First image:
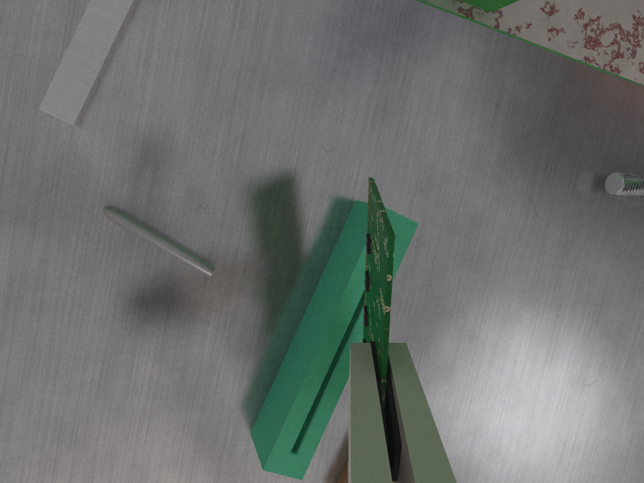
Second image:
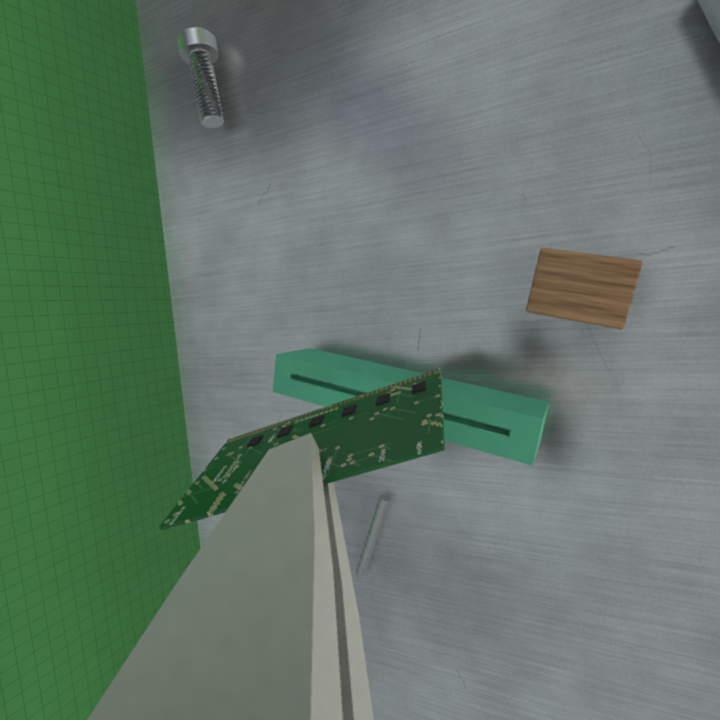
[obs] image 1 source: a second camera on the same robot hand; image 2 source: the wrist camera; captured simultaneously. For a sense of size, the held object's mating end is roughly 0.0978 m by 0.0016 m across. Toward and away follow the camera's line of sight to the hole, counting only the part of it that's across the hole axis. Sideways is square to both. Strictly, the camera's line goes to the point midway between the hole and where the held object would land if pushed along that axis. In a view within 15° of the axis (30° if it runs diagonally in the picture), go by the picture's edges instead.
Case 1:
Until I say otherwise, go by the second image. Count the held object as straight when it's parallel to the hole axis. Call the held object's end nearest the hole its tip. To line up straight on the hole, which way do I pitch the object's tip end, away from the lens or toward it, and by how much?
Toward the lens, 9.4°
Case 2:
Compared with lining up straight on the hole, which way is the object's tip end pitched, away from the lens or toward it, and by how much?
Away from the lens, 9.4°
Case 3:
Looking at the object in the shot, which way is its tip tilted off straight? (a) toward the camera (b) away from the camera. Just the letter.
b
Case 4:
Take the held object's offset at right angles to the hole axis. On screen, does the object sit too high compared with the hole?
Yes
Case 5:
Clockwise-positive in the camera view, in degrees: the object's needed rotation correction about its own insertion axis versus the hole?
27.7°
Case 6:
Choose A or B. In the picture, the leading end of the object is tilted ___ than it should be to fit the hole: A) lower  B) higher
B
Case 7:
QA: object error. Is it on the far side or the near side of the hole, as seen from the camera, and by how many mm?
Far side, 20.0 mm
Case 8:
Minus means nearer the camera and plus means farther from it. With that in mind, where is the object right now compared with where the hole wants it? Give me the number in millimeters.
+20.0 mm
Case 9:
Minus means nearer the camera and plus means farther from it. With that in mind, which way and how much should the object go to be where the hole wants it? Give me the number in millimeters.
-20.0 mm
